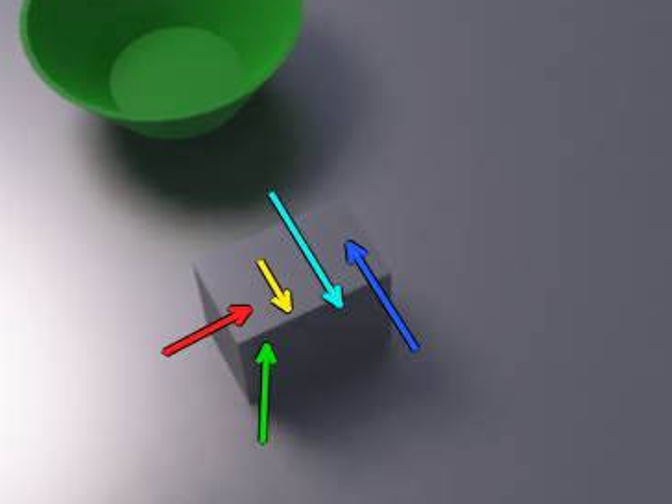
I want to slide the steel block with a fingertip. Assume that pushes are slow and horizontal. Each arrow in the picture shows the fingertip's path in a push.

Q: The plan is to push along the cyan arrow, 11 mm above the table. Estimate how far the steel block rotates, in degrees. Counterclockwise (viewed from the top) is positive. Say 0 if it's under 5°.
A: -36
